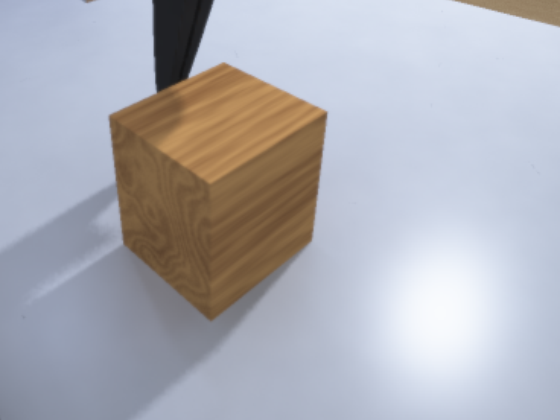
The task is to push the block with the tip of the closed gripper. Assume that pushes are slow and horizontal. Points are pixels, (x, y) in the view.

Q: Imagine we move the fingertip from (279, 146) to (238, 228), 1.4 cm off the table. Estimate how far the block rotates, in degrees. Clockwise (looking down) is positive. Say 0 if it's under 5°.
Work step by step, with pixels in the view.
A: In the view, it goes mostly down.
The center of mass is at (217, 182). Projected to the push's height, it's at (217, 221).
The push's line passes right of the center of mass.
Pushing down, right of the center of mass, turns it clockwise.
Answer: 28
